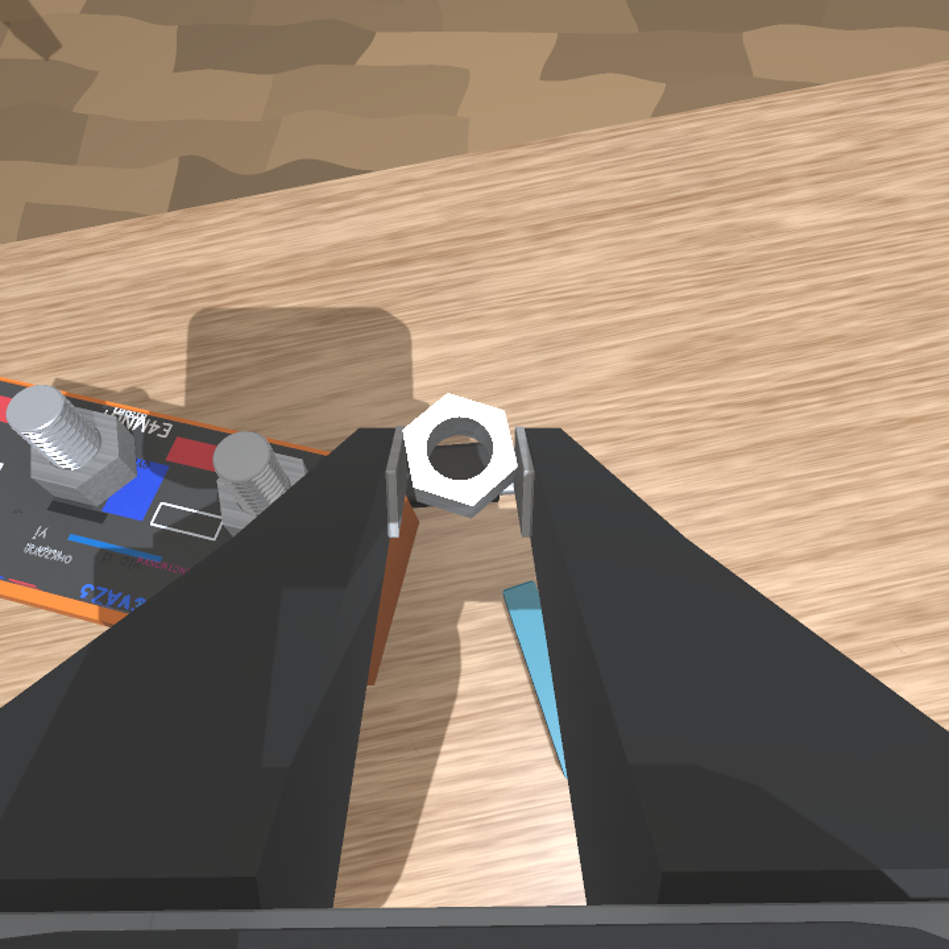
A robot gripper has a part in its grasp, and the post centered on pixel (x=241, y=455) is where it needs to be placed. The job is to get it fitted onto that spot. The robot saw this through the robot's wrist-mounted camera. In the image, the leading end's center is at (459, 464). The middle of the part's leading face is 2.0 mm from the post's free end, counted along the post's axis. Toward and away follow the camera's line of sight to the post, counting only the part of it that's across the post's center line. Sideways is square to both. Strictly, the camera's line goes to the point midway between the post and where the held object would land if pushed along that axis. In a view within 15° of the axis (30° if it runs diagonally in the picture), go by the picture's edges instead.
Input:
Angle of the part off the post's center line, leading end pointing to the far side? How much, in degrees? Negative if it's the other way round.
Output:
9.6
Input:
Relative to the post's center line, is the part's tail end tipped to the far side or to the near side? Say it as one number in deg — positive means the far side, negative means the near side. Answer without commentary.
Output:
-9.6
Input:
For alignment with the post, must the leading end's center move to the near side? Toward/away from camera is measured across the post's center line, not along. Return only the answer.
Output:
no
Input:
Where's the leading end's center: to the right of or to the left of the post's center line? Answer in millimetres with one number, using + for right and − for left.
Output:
39.9
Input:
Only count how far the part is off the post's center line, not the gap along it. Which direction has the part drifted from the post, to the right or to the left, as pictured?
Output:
It has drifted to the right.
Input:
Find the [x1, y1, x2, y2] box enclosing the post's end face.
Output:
[212, 430, 270, 480]
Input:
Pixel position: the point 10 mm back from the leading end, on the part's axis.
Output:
(459, 448)
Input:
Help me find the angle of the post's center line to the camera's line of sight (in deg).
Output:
32.9°
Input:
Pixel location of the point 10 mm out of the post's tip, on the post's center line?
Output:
(225, 430)
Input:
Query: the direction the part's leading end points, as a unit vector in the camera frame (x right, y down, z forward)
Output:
[-0.02, 0.29, 0.96]
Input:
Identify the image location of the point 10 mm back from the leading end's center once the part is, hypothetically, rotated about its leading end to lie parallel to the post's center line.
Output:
(458, 439)
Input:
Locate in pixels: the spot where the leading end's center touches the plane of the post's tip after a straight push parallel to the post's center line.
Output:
(460, 469)
